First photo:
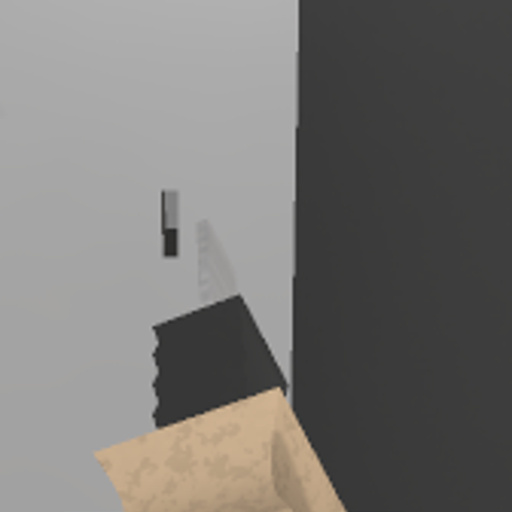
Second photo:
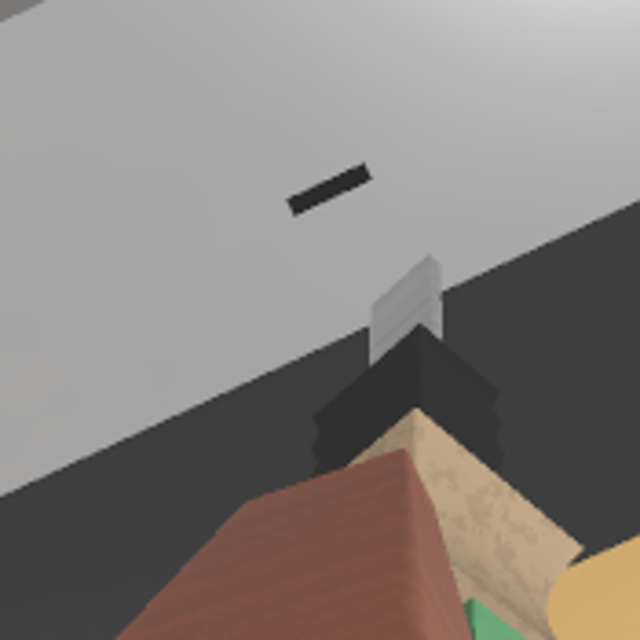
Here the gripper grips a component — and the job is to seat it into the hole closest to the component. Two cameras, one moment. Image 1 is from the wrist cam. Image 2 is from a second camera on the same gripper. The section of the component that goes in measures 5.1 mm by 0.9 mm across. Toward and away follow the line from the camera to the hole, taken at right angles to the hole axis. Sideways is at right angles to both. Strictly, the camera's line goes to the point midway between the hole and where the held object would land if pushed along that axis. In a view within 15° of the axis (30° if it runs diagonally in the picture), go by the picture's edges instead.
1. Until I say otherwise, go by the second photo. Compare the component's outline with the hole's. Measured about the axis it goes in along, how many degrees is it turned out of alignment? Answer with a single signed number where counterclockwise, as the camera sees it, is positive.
+23 degrees
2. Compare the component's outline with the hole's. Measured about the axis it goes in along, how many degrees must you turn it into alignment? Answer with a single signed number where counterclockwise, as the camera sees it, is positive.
-23 degrees
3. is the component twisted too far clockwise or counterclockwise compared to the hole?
counterclockwise
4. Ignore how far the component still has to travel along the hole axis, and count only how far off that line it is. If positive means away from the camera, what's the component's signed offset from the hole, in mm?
+3.7 mm
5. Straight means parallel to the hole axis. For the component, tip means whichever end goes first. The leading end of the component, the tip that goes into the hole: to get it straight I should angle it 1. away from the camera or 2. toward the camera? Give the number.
1
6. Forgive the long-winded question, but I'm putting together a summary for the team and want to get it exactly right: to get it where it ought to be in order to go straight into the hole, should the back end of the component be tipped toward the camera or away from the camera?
Toward
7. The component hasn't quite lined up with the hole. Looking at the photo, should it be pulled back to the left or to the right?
It should be pulled back to the left.
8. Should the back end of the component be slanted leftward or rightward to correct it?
It should be slanted rightward.
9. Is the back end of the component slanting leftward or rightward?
It slants leftward.
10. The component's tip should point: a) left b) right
a
